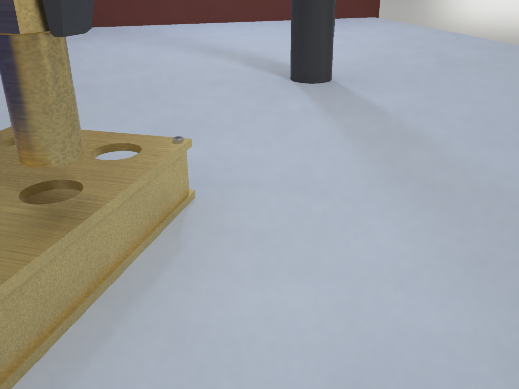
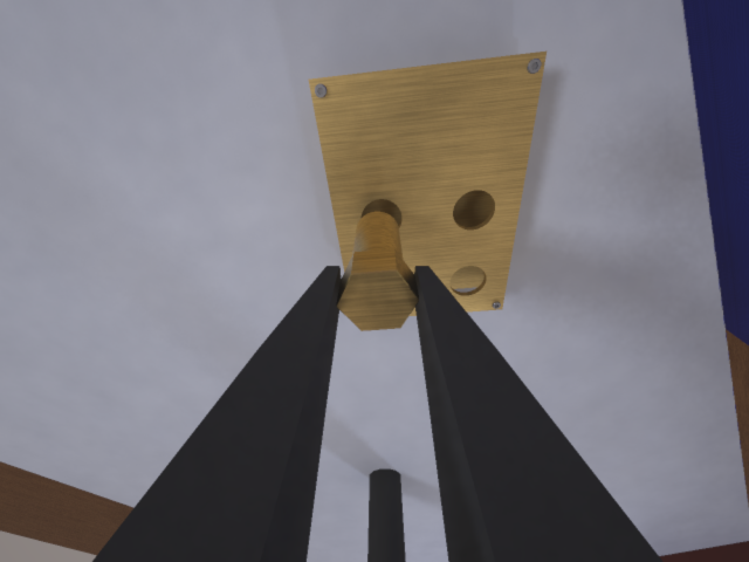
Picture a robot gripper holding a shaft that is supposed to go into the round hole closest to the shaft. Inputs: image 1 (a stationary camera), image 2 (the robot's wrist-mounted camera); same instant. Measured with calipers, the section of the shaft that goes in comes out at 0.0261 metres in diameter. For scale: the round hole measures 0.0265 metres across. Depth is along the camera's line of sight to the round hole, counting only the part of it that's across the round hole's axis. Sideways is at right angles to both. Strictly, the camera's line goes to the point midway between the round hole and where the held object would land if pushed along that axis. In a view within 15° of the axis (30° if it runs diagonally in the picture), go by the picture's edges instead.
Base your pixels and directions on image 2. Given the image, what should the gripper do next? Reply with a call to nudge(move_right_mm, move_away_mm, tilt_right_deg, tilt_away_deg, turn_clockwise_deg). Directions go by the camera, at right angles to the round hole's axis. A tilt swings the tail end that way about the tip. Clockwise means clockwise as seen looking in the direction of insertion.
nudge(2.6, -1.5, 0, 0, 0)
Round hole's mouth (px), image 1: (51, 191)
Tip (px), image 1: (52, 156)
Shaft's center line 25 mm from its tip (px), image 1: (41, 97)
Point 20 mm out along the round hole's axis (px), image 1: (43, 147)
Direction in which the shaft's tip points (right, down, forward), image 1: [0.01, 0.91, 0.41]
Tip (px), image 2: (377, 232)
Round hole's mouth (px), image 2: (381, 219)
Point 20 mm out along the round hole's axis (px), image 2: (381, 232)
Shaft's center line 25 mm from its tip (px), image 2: (377, 251)
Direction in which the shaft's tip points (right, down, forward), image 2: [0.00, -0.56, 0.83]
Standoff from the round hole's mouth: 16.0 mm
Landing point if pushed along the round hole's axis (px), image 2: (377, 221)
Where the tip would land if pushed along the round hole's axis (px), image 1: (58, 190)
